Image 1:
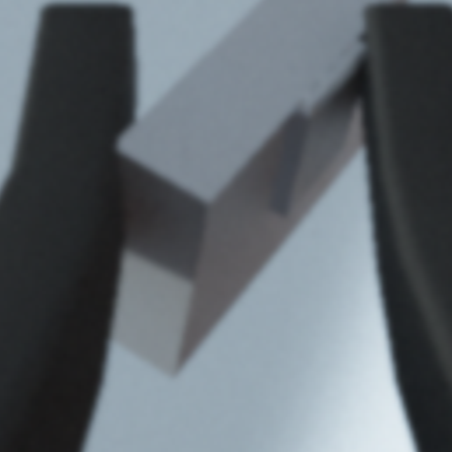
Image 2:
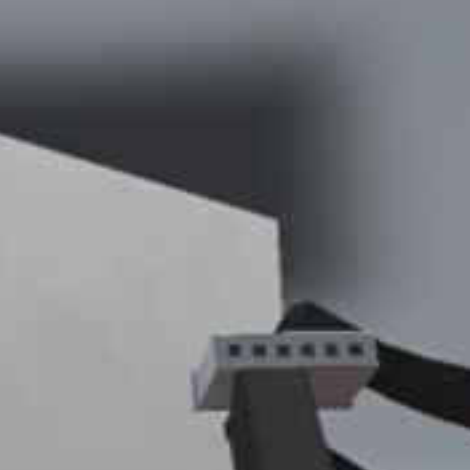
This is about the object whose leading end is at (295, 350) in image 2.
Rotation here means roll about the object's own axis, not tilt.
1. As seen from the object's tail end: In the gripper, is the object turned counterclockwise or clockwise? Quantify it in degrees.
clockwise, 32°
